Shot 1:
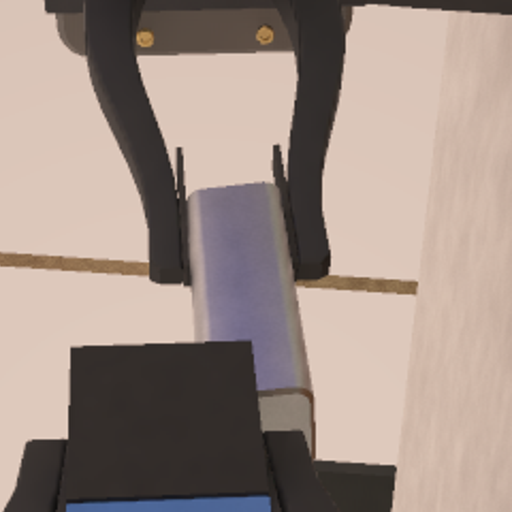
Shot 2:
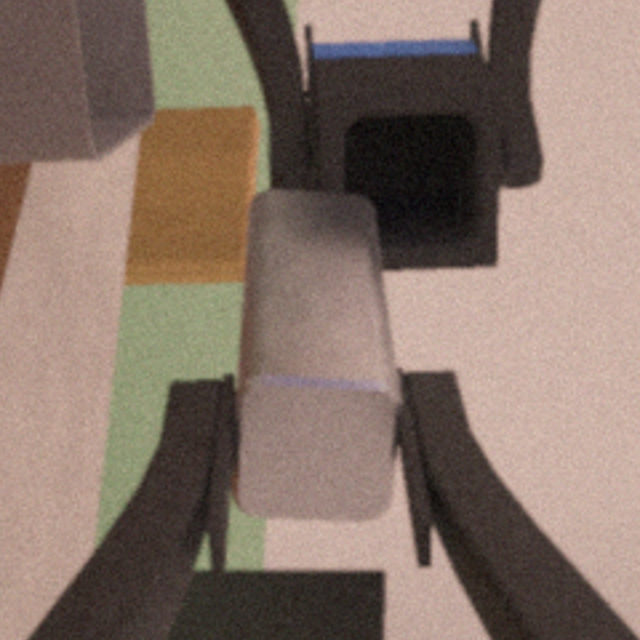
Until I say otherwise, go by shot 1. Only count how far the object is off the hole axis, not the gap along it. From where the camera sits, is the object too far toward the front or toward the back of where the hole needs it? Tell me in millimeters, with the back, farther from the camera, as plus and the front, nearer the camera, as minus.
+10 mm

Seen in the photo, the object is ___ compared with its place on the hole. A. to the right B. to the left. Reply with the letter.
A

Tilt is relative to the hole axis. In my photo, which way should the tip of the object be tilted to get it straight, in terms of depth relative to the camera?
Away from the camera

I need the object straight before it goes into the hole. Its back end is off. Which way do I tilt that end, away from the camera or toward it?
Toward the camera.
